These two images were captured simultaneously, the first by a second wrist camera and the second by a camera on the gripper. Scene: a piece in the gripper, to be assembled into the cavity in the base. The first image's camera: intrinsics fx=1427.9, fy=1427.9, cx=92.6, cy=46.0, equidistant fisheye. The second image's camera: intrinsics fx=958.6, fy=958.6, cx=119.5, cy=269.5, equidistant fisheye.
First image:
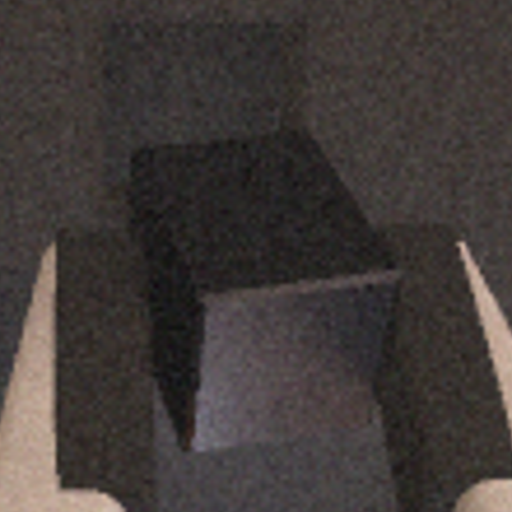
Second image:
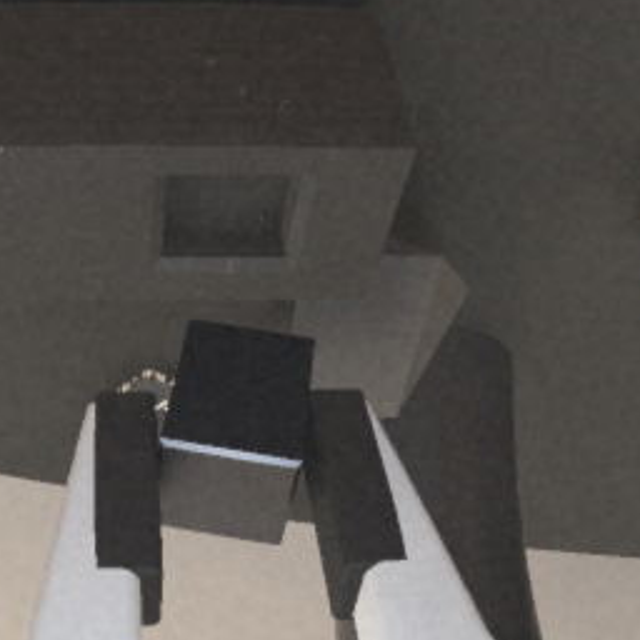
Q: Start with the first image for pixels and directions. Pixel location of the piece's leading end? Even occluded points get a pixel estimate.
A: [213, 213]

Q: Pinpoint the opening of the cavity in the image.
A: [196, 117]

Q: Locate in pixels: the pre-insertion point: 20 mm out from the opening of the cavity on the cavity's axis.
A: [211, 175]

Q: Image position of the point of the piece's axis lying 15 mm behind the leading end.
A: [264, 315]

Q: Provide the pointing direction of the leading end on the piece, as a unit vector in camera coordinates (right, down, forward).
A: [-0.21, -0.46, 0.86]

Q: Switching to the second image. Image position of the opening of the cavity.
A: [229, 226]

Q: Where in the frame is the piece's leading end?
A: [245, 370]

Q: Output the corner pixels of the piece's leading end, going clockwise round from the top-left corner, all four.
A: [194, 319], [310, 338], [292, 417], [185, 400]

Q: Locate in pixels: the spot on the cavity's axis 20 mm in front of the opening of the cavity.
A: [239, 340]

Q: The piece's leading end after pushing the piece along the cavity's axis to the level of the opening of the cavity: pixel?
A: [232, 219]

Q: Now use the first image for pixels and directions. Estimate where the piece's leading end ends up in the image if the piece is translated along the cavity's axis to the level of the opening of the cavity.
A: [193, 132]

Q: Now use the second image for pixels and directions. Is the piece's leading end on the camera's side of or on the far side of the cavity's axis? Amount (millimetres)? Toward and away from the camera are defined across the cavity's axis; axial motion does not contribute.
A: 1.6 mm to the camera's side

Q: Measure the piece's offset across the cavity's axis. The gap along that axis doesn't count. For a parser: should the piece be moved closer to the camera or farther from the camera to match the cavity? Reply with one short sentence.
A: It should be moved farther from the camera.

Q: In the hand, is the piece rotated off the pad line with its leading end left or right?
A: Right

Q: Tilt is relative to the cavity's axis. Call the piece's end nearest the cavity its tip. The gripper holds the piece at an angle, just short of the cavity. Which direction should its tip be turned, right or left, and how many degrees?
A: Left, 10 degrees

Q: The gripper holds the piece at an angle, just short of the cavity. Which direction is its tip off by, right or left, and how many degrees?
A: Right, 10 degrees

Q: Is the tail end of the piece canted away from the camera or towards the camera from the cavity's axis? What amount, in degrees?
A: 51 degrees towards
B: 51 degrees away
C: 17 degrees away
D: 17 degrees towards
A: D

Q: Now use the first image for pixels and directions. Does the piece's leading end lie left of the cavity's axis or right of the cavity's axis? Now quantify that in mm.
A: 0.7 mm left

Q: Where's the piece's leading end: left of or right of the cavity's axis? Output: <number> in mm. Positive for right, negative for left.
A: -0.7
